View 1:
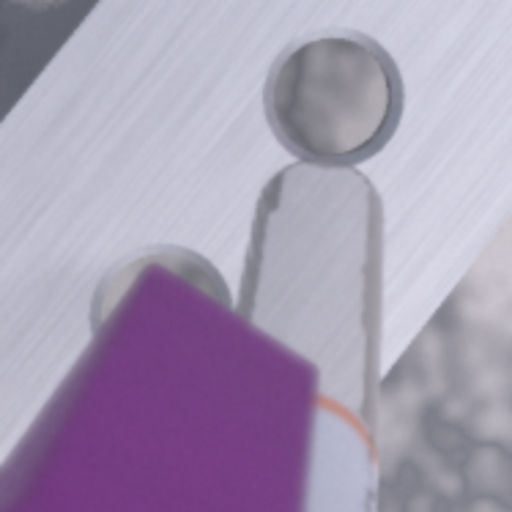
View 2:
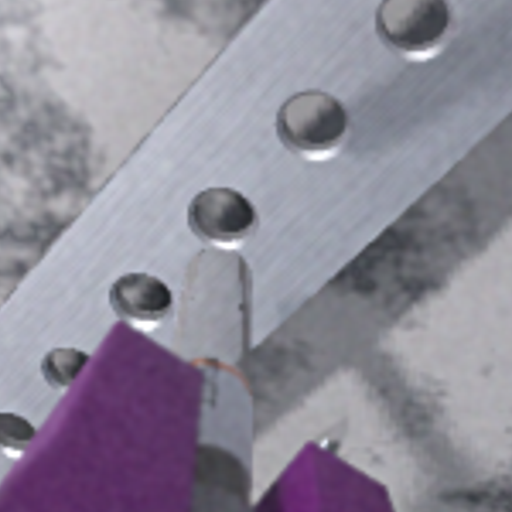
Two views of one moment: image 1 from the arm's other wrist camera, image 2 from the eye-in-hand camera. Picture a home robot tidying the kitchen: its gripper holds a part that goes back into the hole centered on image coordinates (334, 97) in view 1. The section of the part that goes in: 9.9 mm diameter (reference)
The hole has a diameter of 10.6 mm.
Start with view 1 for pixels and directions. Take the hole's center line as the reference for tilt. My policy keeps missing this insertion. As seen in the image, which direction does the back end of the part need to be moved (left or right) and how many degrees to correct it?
Right, 8 degrees
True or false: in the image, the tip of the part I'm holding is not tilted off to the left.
True
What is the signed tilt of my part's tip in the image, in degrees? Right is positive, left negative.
8°
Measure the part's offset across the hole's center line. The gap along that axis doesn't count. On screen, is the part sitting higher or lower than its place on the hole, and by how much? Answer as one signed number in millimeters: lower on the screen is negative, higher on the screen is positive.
-7.5 mm
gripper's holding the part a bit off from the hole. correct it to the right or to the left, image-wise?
to the right
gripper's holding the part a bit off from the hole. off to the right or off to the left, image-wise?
to the left
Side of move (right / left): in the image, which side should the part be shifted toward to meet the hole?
Right
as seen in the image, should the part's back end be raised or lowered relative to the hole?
it should be raised.
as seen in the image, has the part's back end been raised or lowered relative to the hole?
it's been lowered.
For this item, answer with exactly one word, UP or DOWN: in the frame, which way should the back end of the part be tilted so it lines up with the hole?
UP
